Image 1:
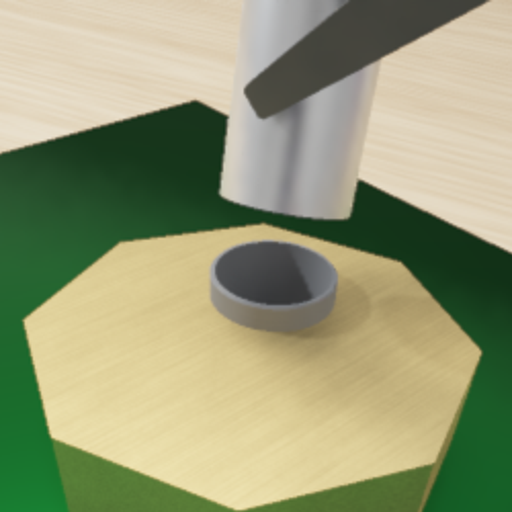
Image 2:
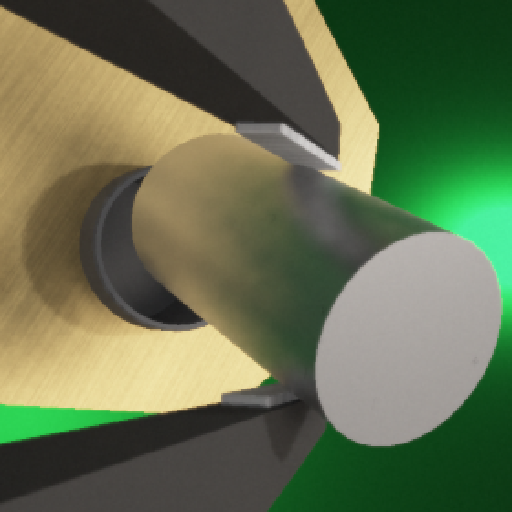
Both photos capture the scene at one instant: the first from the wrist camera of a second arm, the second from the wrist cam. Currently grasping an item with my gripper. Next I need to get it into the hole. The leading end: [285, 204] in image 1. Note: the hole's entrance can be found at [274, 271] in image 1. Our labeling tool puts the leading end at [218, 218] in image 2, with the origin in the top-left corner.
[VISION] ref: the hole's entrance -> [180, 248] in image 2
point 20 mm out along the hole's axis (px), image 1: [279, 189]
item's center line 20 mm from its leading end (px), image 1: [302, 99]
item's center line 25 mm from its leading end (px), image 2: [294, 266]
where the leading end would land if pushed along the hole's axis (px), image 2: [167, 224]
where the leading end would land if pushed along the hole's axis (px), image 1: [279, 282]
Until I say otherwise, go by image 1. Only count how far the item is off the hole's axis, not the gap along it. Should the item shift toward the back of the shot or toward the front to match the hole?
Toward the back
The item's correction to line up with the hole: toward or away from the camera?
Away
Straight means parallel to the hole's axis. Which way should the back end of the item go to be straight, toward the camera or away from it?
Toward the camera, by 18°.
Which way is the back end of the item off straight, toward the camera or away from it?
Away from the camera, by 18°.
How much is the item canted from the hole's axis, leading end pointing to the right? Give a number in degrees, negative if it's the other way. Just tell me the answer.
-5
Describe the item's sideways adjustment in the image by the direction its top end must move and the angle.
Left, 5°
